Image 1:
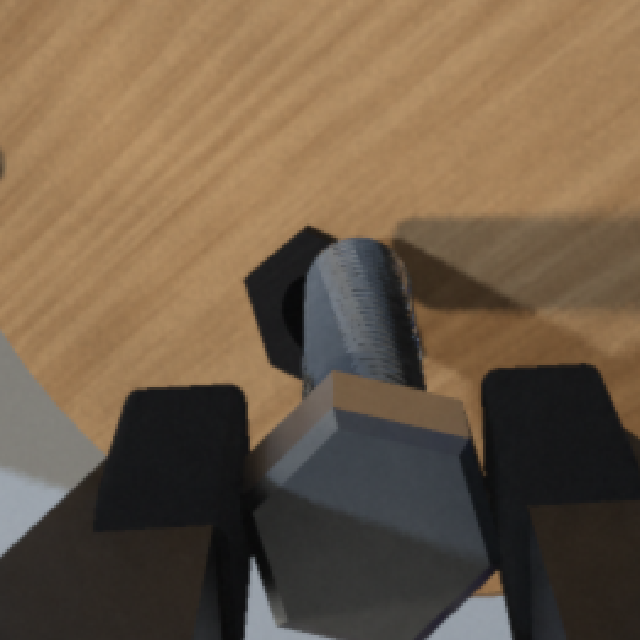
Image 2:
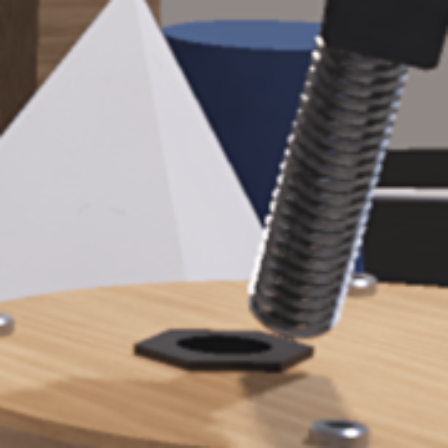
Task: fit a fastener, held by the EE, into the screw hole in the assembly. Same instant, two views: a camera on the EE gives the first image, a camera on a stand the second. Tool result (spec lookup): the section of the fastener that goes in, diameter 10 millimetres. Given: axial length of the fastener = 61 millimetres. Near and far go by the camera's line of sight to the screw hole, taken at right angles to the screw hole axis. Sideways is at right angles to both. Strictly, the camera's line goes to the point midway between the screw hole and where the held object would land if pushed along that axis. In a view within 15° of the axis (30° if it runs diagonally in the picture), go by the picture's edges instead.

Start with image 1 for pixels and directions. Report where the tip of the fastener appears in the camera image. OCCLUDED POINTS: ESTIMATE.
(358, 286)
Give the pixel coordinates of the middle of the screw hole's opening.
(328, 319)
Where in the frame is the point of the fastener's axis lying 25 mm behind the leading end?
(362, 368)
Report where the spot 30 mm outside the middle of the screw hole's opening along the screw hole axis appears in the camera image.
(175, 478)
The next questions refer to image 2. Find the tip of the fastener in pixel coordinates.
(291, 311)
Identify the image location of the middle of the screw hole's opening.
(224, 344)
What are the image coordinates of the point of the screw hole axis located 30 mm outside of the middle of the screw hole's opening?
(233, 66)
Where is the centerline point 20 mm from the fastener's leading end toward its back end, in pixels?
(332, 162)
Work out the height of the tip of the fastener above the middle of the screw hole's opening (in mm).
5.2 mm
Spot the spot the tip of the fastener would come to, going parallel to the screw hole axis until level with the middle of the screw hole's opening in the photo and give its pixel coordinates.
(290, 360)
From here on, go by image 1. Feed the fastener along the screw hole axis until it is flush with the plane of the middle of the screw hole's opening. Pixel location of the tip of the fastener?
(381, 261)
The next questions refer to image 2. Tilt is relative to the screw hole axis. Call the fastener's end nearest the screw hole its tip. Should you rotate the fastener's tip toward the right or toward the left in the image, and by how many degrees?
Toward the right, 10°
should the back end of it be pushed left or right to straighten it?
left
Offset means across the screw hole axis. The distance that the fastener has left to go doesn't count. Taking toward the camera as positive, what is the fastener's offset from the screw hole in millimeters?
6.7 mm
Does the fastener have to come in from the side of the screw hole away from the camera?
No
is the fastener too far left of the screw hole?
no
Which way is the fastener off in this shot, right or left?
It's off to the right.
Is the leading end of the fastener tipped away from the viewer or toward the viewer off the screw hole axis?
away
